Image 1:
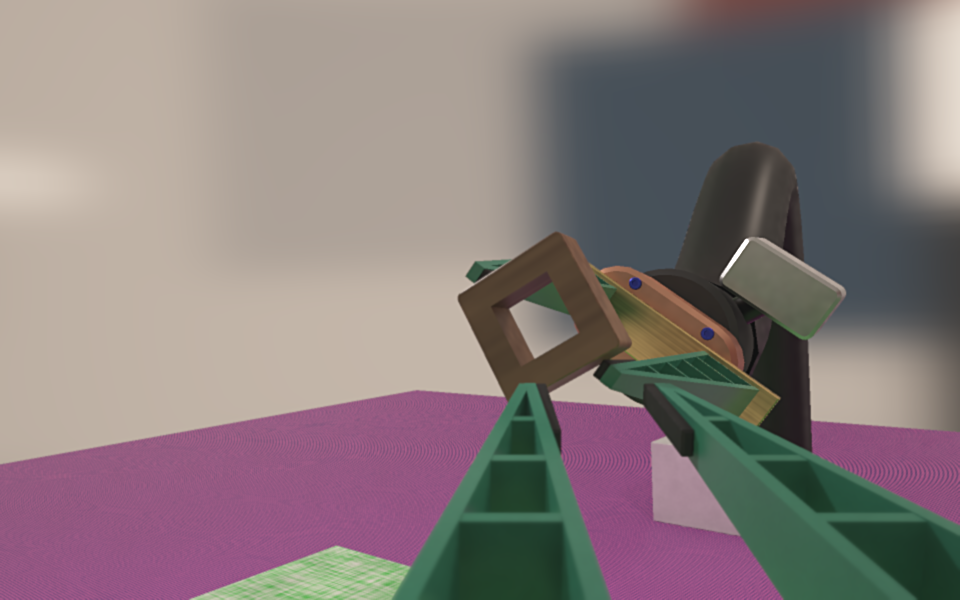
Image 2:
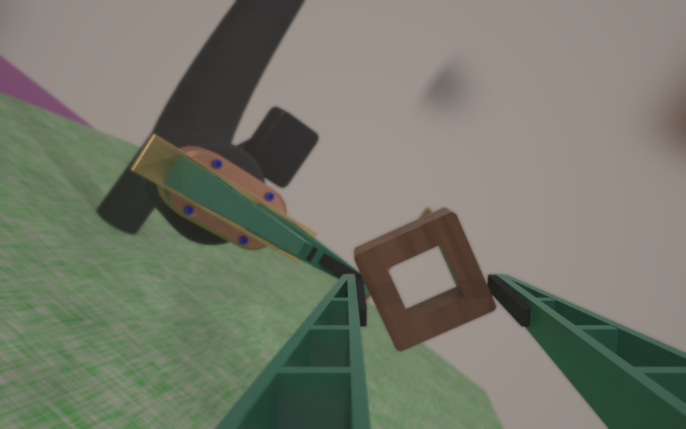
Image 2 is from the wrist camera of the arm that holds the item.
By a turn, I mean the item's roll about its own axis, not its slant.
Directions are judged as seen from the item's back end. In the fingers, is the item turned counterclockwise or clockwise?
Counterclockwise

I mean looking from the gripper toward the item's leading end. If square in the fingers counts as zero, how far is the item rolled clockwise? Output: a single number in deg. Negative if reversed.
-25

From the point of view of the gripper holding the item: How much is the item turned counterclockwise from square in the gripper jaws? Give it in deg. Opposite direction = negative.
25

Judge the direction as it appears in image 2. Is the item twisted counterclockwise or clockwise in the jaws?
Counterclockwise
